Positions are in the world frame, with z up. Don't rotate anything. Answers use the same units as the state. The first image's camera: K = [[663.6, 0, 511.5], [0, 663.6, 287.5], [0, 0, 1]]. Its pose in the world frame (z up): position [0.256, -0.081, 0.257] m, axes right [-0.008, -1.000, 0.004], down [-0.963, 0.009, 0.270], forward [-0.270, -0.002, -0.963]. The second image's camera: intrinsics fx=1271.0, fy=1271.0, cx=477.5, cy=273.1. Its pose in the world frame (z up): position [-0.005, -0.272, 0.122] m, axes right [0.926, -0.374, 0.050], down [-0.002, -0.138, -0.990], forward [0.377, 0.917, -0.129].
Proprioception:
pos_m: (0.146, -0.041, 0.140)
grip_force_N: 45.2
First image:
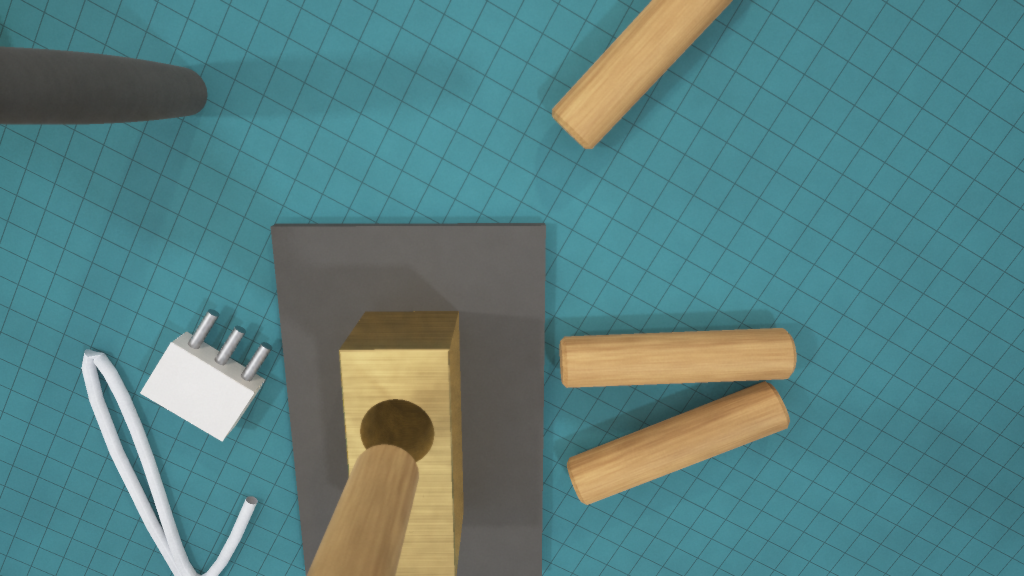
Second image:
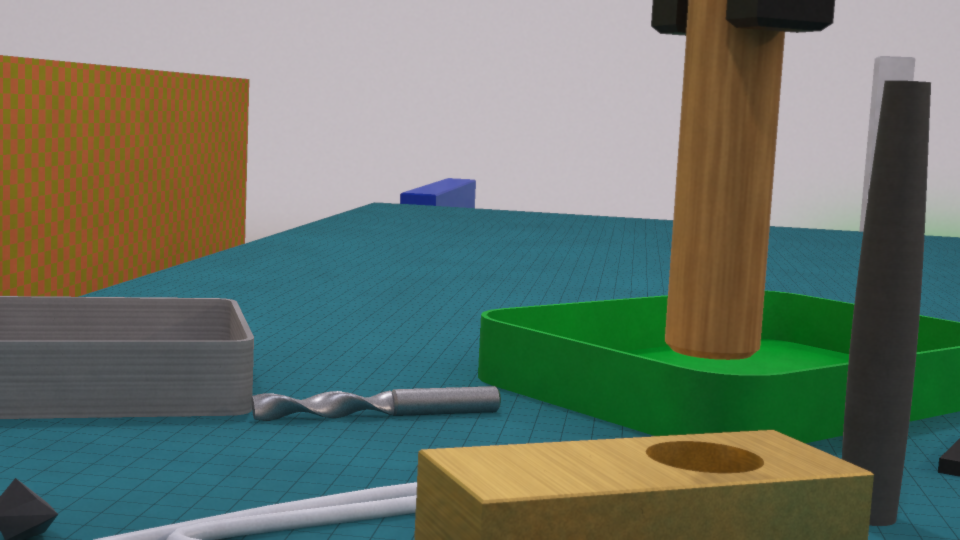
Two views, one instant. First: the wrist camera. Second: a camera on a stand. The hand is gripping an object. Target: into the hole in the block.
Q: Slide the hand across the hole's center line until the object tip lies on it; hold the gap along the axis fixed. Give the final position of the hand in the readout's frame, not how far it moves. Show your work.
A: Now at (0.146, -0.041, 0.140)
Move by (0.001, 0.001, 0.000)
x: 0.146 + 0.001 = 0.147
y: -0.041 + 0.001 = -0.040
z: 0.140 + 0.000 = 0.140
Answer: (0.147, -0.040, 0.140)

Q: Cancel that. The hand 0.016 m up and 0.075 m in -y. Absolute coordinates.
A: (0.146, -0.116, 0.156)
